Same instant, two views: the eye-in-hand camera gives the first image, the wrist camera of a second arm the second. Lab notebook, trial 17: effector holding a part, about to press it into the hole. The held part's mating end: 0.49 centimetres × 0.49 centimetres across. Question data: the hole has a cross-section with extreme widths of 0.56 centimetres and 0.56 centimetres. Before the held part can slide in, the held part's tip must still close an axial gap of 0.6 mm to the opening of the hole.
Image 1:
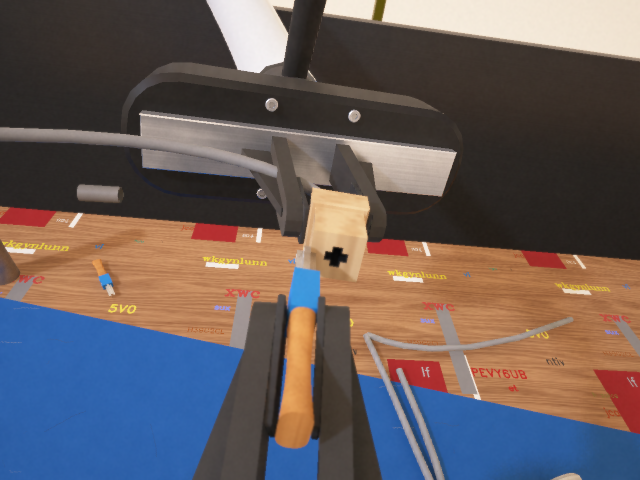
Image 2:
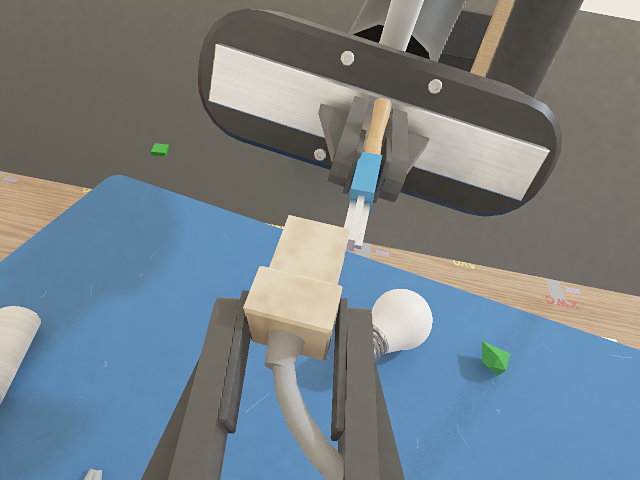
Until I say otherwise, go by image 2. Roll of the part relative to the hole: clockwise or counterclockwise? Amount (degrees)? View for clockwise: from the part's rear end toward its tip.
Clockwise, 2°
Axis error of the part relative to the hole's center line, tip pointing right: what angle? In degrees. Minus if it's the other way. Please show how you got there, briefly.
Tip at (350, 245)
30 mm back along its center line: (371, 154)
If it were straight, that would be at (373, 155)
The difference has a component of 1.9 px left
At about 3.75 px/mm, that's 1.9 / 3.75 = 0.5 mm
Its rear end leans asin(0.5 / 30) = 1° that way, so its tip points right
=> 1
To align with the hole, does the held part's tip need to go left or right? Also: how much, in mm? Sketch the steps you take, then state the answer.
Tip at (350, 245), hole at (317, 239)
Gap along the axis ≈ 0.6 mm
Pushed straight in, it lands at (350, 247)
Its miss has a component of 33.7 px right
Scale that way ≈ 4.43 px/mm
Offset = 33.7 / 4.43 = 7.6 mm
=> Left, 7.6 mm
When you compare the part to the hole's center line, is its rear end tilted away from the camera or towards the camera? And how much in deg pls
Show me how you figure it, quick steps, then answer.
Tip at (350, 245)
30 mm back along its center line: (371, 154)
If it were straight, that would be at (373, 155)
The difference has a component of 0.1 px away from the camera
At about 2.82 px/mm, that's 0.1 / 2.82 = 0.0 mm
Its rear end leans asin(0.0 / 30) = 0° that way
=> 0°
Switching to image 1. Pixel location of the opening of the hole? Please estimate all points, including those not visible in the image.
(336, 257)
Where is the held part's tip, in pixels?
(306, 253)
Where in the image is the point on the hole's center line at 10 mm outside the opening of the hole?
(336, 279)
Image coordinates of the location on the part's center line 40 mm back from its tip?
(297, 379)
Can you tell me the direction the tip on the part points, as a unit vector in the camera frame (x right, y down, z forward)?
[0.01, -0.49, 0.87]
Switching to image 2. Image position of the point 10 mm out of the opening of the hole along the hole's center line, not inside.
(327, 206)
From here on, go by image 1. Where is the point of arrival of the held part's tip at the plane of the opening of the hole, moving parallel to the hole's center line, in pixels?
(306, 252)
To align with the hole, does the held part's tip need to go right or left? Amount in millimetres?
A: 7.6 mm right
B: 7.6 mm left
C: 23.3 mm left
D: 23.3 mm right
A
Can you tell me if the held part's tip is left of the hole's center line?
Yes
